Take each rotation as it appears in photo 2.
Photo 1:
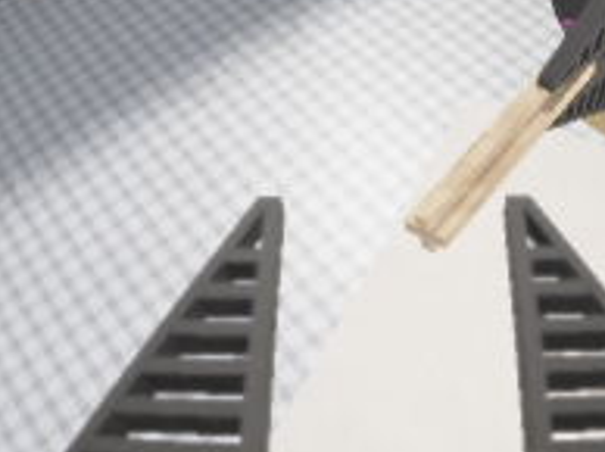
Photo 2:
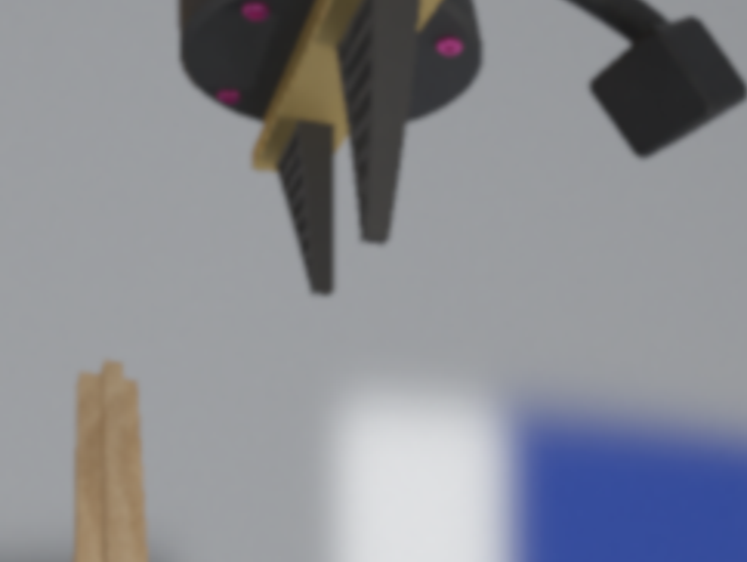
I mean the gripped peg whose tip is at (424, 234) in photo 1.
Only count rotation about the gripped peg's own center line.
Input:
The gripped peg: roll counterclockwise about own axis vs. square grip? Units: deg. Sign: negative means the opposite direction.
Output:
-14
